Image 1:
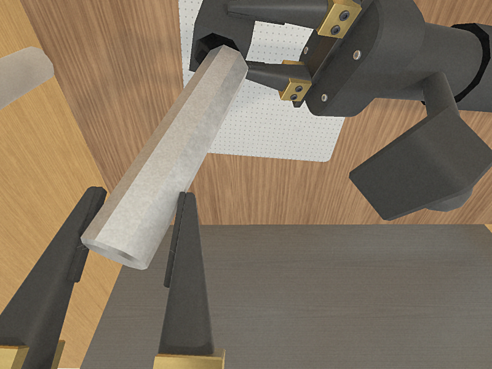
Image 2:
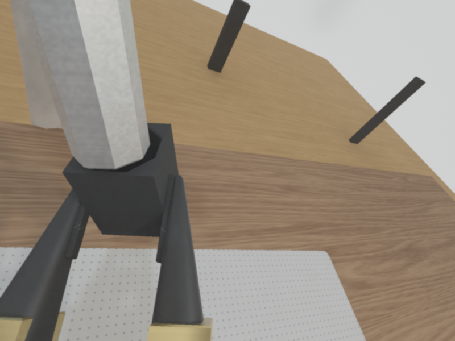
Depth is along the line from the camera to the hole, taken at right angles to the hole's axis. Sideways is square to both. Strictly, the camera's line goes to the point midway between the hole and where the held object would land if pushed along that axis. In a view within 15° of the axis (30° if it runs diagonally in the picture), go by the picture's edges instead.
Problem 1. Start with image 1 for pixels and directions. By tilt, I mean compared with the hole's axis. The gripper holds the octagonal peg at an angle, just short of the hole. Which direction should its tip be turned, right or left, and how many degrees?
Left, 12 degrees
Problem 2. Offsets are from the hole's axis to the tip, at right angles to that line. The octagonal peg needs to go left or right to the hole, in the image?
Left
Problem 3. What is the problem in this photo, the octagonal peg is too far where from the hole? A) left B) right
B
